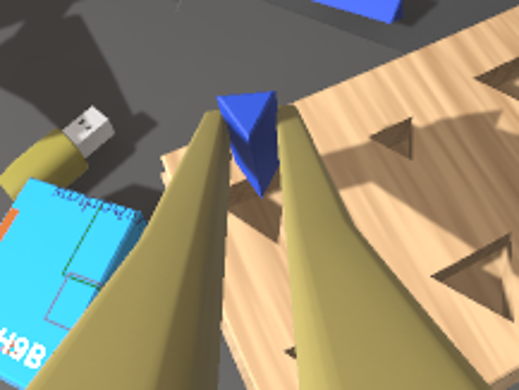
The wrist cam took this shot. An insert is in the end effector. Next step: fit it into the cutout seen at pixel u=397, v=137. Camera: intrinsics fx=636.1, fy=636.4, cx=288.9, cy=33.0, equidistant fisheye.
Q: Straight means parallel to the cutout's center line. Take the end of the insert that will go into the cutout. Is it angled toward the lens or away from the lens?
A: Away from the lens

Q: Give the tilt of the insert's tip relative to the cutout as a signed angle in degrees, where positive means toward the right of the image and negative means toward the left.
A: -2.5°

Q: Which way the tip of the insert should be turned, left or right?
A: It should be turned to the right.

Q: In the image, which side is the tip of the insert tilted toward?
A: Left

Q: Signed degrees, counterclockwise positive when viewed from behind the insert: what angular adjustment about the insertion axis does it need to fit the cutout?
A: +19.2

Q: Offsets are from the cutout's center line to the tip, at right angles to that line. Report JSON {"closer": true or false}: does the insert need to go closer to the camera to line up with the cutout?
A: {"closer": false}

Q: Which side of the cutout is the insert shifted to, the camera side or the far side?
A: The camera side, 11.0 mm.

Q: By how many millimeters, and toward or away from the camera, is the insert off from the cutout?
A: 11.0 mm toward the camera.

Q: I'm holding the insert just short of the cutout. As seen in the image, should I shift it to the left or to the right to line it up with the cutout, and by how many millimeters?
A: To the right, 29.5 mm

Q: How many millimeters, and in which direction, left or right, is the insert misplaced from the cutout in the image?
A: 29.5 mm, left
